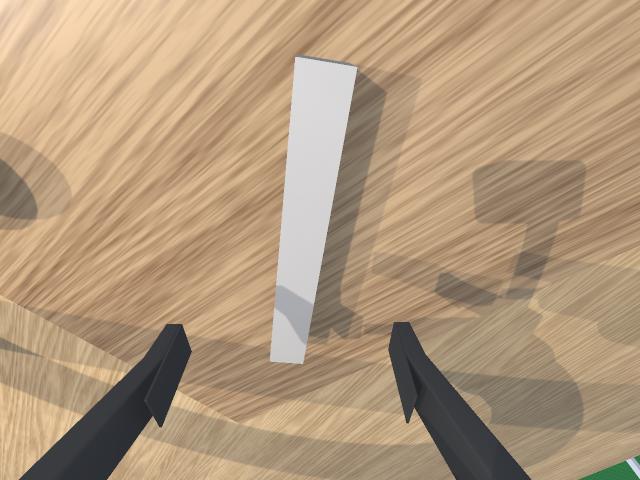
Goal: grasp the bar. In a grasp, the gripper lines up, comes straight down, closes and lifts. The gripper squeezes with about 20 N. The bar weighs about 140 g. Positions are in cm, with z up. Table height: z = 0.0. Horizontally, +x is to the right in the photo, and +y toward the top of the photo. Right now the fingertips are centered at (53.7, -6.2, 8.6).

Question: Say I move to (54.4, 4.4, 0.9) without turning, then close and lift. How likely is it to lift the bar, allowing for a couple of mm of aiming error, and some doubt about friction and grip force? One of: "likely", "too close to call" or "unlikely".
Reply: unlikely

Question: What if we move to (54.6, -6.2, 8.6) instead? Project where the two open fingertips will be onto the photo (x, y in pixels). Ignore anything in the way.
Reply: (209, 336) and (413, 334)

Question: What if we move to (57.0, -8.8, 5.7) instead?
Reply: (279, 324) and (434, 322)
